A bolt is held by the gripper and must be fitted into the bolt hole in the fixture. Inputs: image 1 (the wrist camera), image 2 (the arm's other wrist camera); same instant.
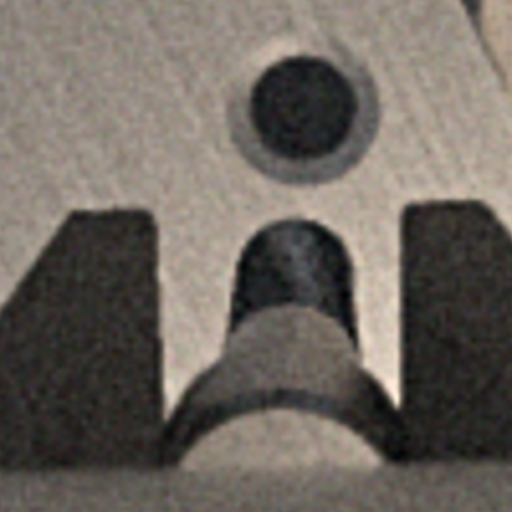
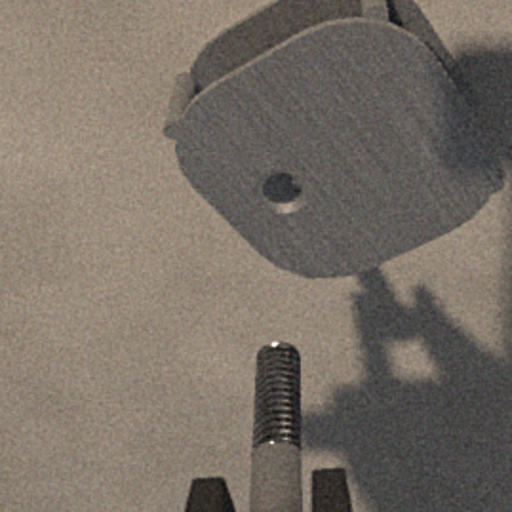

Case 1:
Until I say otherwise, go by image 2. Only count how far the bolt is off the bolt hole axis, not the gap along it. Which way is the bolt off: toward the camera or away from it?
Toward the camera, 1.4 mm.

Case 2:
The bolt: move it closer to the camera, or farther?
Farther
